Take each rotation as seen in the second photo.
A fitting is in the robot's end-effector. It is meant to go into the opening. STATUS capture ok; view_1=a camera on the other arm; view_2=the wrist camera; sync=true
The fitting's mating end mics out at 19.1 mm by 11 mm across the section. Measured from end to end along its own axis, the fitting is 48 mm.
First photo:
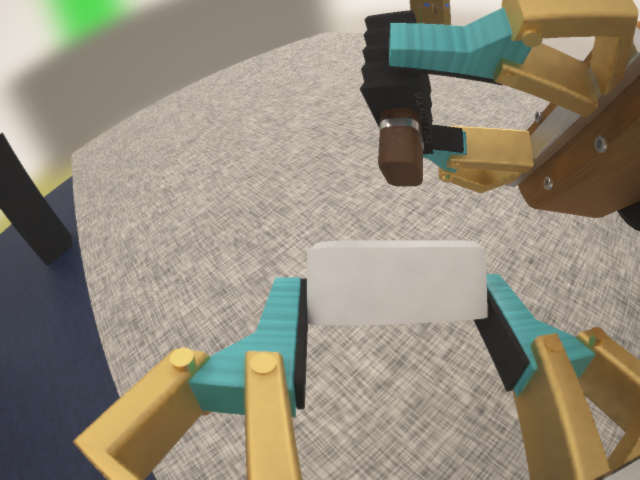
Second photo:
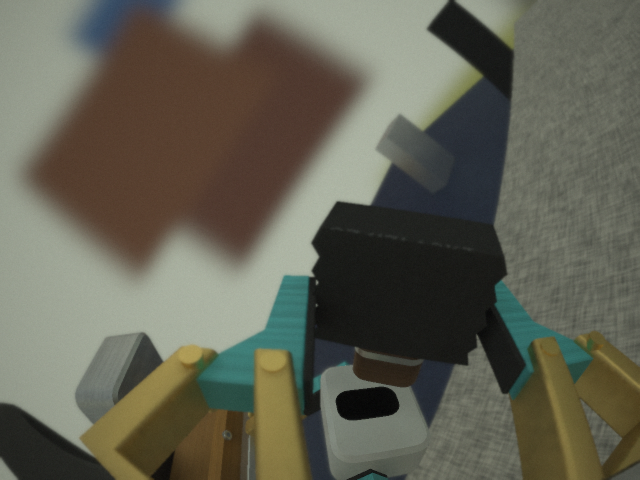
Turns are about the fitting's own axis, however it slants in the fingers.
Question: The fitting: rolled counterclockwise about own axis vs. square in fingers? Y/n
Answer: no
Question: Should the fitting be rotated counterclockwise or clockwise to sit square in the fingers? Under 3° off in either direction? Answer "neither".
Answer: counterclockwise
